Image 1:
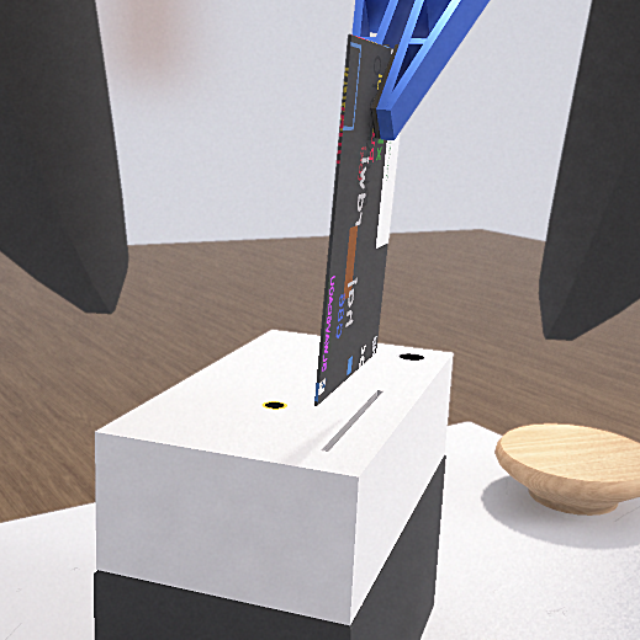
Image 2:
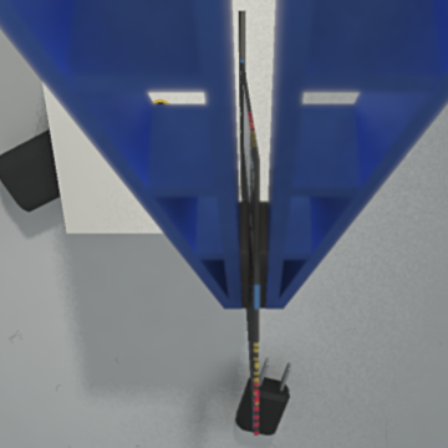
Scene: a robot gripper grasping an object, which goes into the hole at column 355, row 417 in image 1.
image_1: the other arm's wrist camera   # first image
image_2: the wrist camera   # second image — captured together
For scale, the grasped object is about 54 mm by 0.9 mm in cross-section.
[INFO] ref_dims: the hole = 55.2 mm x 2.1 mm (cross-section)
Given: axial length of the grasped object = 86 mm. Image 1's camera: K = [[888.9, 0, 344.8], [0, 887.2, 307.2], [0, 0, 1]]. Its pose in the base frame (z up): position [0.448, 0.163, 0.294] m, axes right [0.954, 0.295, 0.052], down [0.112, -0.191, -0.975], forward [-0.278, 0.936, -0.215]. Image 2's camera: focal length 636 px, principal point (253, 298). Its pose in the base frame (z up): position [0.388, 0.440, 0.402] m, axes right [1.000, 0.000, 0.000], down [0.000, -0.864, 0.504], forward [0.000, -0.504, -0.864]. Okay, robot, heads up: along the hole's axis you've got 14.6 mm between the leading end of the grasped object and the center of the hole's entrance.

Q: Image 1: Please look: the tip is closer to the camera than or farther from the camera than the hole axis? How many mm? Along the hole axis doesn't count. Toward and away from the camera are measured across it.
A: closer, 9 mm

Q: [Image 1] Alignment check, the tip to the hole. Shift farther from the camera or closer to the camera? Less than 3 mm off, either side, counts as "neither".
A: farther

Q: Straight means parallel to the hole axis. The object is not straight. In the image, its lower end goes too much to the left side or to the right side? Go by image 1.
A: left

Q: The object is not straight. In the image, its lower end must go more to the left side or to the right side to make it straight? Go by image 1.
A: right

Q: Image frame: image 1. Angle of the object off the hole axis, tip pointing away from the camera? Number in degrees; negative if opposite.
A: 1
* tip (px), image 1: (348, 377)
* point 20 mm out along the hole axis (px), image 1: (359, 349)
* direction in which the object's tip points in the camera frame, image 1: [-0.09, 0.97, 0.22]
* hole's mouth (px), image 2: (242, 111)
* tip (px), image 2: (242, 158)
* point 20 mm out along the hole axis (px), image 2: (241, 130)
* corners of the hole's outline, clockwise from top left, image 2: (238, 11), (245, 11), (246, 198), (240, 198)
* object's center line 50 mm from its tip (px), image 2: (248, 229)
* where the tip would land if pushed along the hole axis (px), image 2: (243, 143)
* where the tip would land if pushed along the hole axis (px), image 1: (345, 428)

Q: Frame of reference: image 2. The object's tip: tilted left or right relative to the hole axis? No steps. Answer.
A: left
